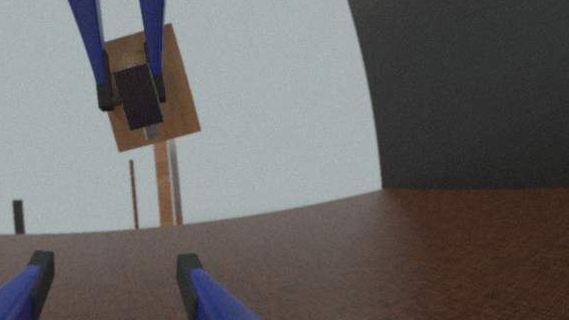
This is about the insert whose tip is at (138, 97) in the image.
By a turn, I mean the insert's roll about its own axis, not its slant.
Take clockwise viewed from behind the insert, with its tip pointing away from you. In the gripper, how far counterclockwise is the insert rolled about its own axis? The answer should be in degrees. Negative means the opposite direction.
-6.5

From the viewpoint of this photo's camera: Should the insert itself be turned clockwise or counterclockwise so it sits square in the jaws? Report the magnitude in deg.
6.5 degrees clockwise

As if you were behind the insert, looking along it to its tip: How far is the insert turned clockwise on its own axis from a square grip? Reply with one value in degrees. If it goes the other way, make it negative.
6.5

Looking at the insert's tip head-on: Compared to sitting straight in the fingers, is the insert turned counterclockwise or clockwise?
Counterclockwise
